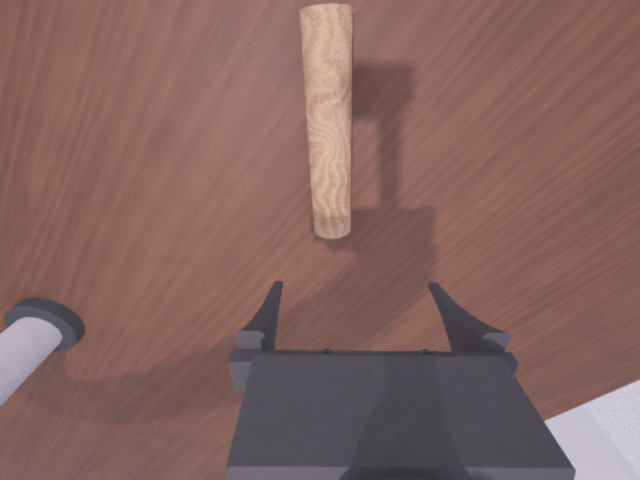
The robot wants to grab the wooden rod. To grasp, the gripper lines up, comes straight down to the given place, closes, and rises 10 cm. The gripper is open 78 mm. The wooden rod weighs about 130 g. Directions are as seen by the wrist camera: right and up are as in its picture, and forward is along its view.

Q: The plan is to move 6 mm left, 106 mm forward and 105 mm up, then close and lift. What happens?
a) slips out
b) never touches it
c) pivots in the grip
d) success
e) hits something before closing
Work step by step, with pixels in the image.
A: Open fingertips: (291, 150) and (376, 151)
Their height above the table: 23 mm
Way in: clear.
The fingers overlap it by 16 mm from their tips.
Width at the pads: 38 mm
Once gripped, the pads press on it about 15° from head-on.
Weight: about 130 g
Center of mass: (329, 140), 9 mm horizontally from the middle of where it's gripped
The pads can hold that.
Answer: d

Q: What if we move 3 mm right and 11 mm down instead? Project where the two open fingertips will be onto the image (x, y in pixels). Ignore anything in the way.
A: (288, 303) and (434, 304)

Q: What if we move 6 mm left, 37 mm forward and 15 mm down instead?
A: (281, 297) and (398, 298)

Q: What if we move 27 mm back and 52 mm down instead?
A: (274, 411) and (452, 412)

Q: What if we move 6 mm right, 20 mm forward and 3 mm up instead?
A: (297, 272) and (425, 274)
